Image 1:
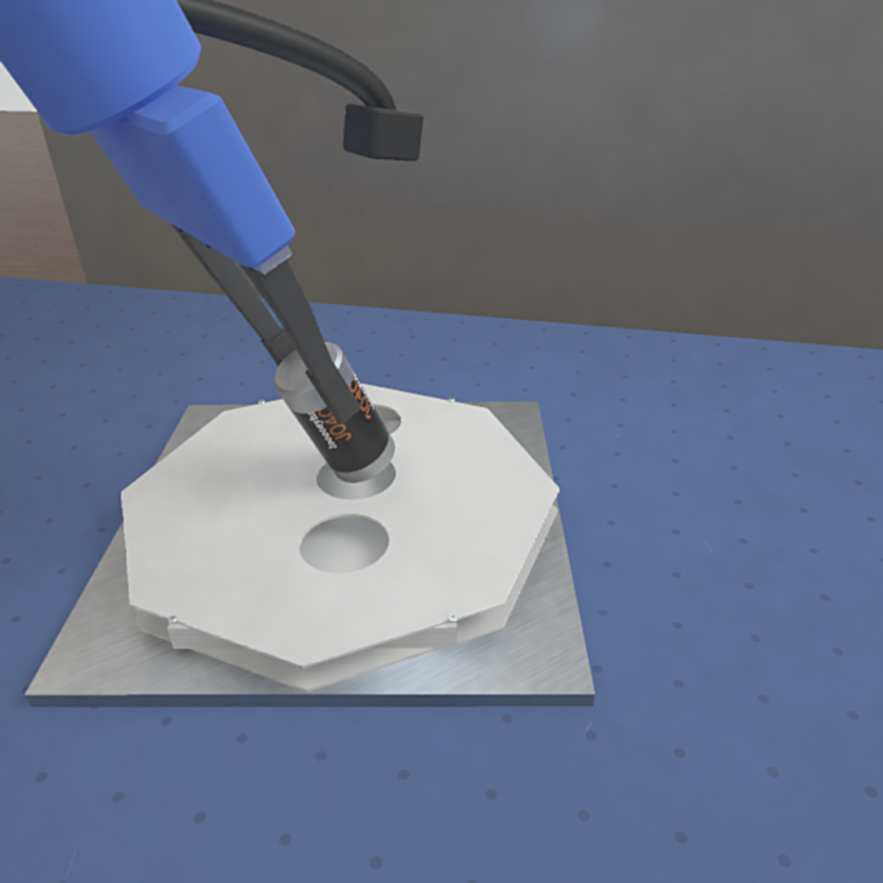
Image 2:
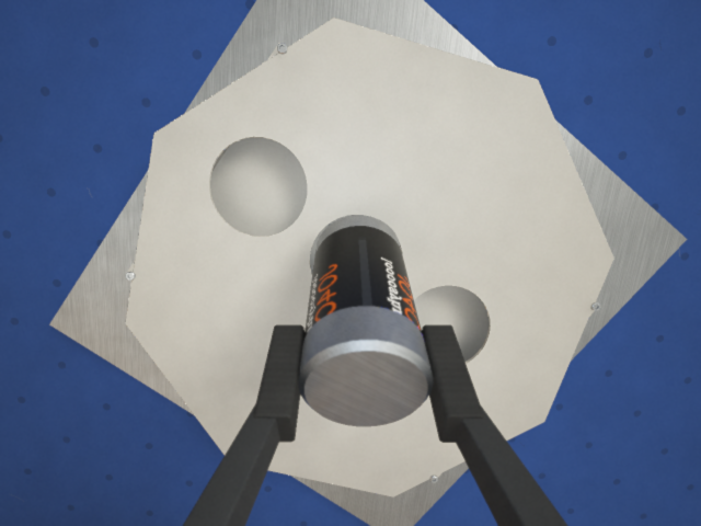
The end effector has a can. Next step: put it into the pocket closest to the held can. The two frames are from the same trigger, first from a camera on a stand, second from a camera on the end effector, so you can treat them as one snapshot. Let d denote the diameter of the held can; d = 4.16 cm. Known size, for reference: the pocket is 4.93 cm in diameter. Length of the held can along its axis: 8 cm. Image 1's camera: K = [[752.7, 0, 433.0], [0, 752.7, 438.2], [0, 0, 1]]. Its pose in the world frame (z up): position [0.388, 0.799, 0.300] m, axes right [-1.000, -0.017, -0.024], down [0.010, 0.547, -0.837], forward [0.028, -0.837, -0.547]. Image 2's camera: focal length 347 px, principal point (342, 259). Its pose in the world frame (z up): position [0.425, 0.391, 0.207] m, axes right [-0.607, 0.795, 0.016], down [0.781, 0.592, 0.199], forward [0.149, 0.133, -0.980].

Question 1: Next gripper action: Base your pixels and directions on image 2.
Tilt the can's rear end 22.6° up in the image, pivoting on its leading end. Move the can 7.3 mm down in the image. Then guide it straight in.
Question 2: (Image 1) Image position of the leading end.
(365, 458)
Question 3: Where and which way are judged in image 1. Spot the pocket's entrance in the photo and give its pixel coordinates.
(356, 475)
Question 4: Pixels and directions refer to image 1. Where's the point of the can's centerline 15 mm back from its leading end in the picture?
(355, 442)
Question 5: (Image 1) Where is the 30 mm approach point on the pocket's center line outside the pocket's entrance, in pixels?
(352, 434)
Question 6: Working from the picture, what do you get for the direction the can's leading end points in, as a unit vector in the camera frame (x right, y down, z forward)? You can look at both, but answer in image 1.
[0.34, 0.65, 0.68]
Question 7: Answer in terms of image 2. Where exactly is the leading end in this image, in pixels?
(357, 251)
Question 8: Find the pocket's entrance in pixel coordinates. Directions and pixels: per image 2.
(356, 261)
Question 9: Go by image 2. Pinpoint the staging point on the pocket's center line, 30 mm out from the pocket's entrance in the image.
(360, 275)
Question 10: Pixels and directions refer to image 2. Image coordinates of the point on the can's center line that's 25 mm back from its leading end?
(359, 282)
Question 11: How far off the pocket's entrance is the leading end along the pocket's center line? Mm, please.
9.6 mm
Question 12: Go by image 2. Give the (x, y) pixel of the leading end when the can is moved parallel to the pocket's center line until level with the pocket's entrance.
(356, 247)
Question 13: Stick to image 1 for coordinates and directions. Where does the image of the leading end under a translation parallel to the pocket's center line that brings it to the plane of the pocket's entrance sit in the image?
(366, 471)
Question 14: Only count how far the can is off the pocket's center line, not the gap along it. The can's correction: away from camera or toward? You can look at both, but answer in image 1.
Toward the camera.
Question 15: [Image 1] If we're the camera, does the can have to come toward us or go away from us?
toward us
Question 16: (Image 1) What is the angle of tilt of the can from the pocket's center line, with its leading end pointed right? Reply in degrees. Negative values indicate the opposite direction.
20.3
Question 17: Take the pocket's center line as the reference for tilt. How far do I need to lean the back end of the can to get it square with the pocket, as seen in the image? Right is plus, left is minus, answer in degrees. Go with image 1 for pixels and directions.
20.3°
